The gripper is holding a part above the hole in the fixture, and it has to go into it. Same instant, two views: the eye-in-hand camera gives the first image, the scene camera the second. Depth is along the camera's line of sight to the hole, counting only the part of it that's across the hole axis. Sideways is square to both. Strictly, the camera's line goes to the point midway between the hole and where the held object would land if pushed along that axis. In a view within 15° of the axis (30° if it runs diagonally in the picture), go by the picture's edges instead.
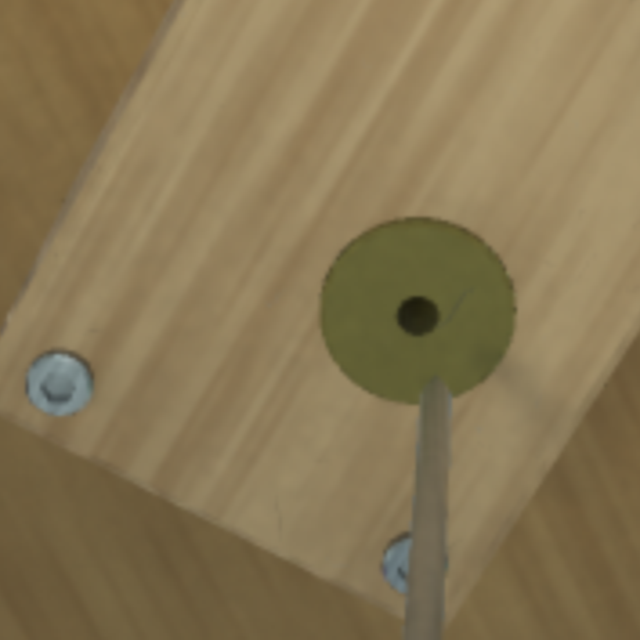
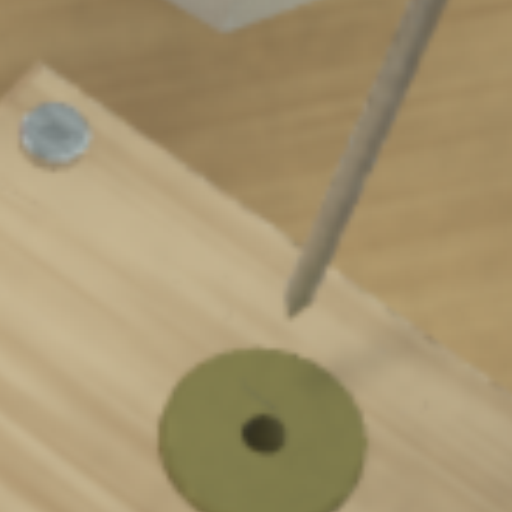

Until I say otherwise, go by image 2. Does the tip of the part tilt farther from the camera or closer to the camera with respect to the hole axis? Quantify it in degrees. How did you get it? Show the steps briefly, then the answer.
If it were straight, the part would be seen about 34° from end-on
It's seen about 32° from end-on
Its tail end leans 34 - 32 = 2° closer to the camera, so its tip points farther from the camera
=> 2° farther
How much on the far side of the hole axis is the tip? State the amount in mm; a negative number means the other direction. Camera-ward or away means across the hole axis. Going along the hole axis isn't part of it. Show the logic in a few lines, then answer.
Image 2: tip at (289, 317), hole at (264, 434)
Image 1: tip at (436, 376), hole at (417, 316)
Let g be the gap along the axis, d the offset away from image 2's camera, and s the offset to the right in image 2
s ≈ -1.0 mm
In image 2 it looks 7.9 mm out along the axis: 0.53 g + 0.85 d = 7.9
In image 1 it looks 1.1 mm across the axis (right is positive): 0.98 d - 0.19 s = 1.1
Solving: g = 13.4 mm, d = 0.9 mm
=> 0.9
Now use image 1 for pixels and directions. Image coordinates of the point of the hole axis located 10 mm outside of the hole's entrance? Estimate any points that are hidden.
(420, 369)
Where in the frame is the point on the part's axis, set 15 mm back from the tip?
(431, 484)
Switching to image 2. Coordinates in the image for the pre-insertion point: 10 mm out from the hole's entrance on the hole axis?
(290, 359)
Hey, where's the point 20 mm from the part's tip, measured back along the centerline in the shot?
(357, 162)
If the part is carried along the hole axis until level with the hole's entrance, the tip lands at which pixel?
(254, 419)
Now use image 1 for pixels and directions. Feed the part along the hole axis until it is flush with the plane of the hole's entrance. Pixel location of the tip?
(432, 305)
